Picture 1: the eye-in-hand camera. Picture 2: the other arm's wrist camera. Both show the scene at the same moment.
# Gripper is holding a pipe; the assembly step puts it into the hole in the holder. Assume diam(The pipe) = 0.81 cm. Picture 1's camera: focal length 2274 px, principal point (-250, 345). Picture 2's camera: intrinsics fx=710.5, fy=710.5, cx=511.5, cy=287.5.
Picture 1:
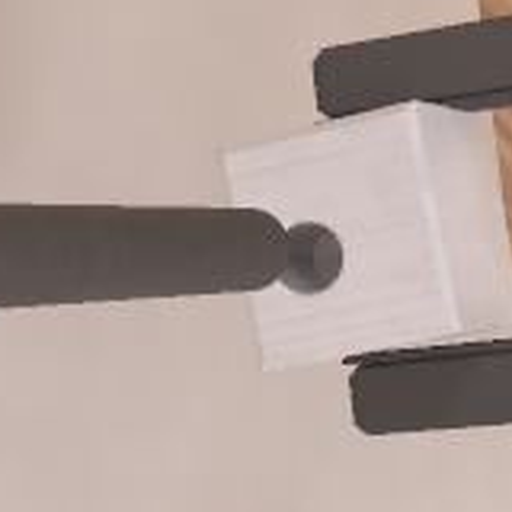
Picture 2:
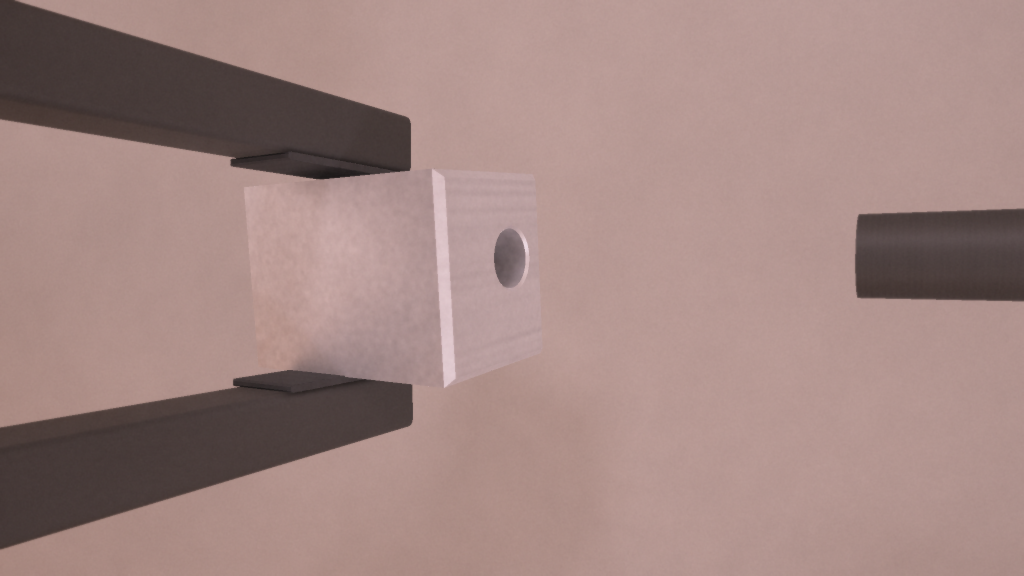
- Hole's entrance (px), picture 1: (305, 258)
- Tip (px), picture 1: (249, 249)
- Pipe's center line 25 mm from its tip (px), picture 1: (148, 252)
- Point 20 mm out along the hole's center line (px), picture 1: (252, 259)
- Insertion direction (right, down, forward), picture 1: [0.50, -0.04, 0.87]
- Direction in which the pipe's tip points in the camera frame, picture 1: [0.54, -0.04, 0.84]
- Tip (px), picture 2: (858, 256)
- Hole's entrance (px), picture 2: (512, 258)
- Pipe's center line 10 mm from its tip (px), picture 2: (983, 255)
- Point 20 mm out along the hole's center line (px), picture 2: (648, 256)
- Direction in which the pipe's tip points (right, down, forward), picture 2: [-0.87, -0.01, 0.50]
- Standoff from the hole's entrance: 0.044 m
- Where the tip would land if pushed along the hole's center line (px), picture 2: (481, 260)
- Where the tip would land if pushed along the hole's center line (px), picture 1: (370, 247)
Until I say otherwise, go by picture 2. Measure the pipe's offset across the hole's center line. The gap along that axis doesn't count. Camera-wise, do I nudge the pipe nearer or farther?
farther
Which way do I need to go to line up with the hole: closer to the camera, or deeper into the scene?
Deeper into the scene.
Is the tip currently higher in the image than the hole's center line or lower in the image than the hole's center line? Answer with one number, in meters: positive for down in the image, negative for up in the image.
0.000
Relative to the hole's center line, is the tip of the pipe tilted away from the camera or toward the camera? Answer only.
Toward
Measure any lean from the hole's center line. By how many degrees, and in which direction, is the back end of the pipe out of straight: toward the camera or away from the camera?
2.6°, away from the camera
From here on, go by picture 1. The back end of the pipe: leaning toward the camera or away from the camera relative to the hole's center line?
Away
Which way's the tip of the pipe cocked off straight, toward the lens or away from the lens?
Toward
